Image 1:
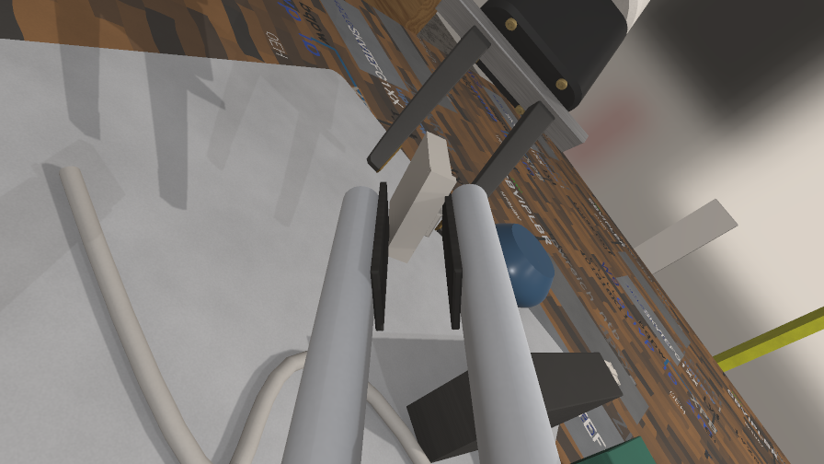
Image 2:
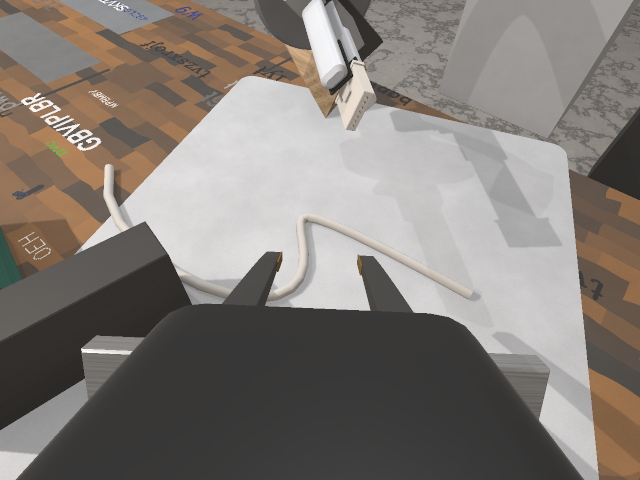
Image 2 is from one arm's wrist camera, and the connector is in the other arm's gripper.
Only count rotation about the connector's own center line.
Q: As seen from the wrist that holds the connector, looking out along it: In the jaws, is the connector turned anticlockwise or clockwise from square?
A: Clockwise
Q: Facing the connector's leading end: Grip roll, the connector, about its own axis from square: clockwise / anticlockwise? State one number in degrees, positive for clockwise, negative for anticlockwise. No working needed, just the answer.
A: -27
